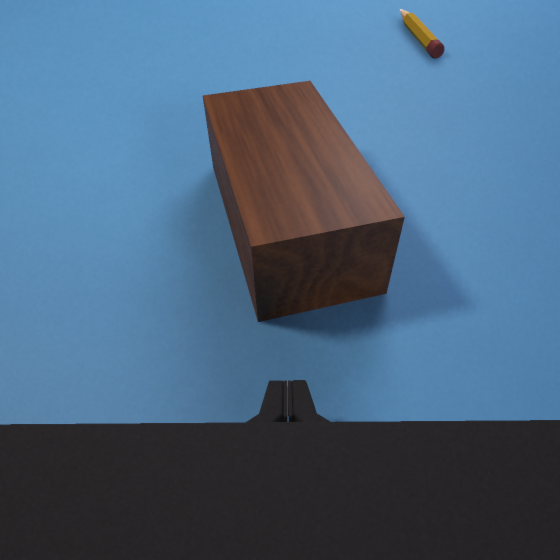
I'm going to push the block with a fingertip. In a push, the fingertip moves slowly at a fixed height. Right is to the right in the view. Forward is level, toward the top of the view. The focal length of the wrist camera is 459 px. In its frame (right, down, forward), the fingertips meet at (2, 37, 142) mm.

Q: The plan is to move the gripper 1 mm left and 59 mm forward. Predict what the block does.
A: It slides along with almost no turn.
